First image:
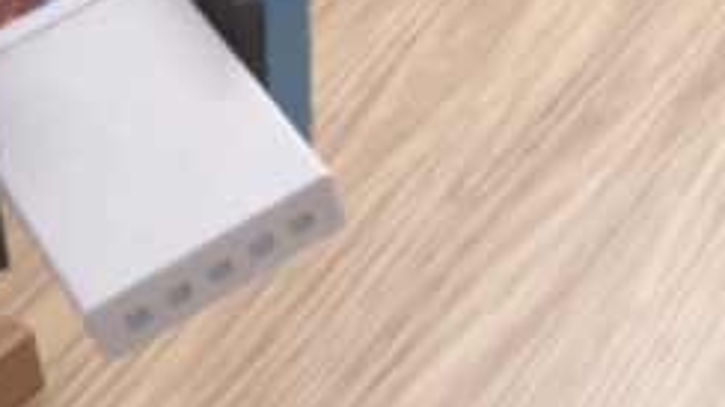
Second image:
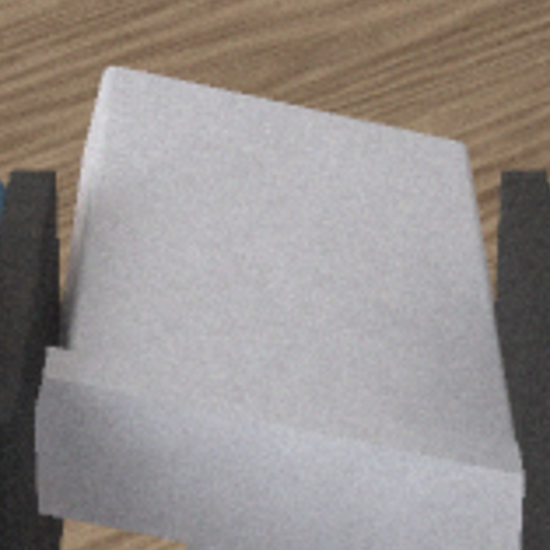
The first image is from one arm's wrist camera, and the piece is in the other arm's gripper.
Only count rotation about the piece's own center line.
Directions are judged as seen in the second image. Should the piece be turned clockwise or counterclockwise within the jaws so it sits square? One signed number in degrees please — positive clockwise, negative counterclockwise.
-13.9
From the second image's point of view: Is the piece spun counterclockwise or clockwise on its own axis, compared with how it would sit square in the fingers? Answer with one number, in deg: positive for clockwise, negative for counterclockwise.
13.9
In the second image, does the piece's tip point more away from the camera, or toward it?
Away
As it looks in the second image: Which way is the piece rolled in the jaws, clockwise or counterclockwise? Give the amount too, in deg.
Clockwise, 13.9°
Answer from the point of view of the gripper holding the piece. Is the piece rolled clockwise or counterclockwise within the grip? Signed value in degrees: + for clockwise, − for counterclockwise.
13.9
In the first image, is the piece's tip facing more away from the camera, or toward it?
Toward
